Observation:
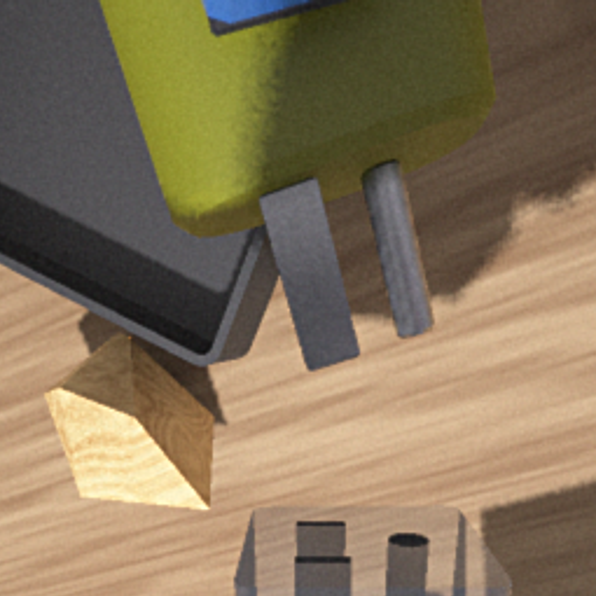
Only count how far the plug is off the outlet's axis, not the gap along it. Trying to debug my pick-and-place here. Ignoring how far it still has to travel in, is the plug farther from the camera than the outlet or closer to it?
Farther

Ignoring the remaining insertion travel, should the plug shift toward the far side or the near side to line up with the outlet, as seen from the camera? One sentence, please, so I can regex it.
It should shift toward the near side.

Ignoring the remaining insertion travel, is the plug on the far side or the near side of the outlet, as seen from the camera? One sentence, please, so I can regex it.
It is on the far side.

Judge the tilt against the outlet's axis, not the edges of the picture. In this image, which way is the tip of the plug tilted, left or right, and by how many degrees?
Right, 16 degrees

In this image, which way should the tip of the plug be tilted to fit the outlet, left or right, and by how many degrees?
Left, 16 degrees
